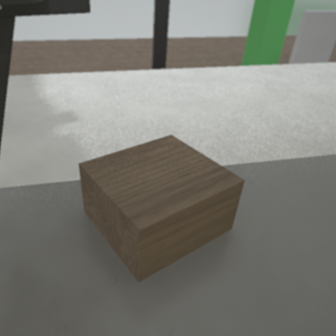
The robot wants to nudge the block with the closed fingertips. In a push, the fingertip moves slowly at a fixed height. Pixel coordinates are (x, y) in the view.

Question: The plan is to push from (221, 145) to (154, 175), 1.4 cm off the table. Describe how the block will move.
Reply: It slides, and turns counterclockwise by about 20° (seen from above).
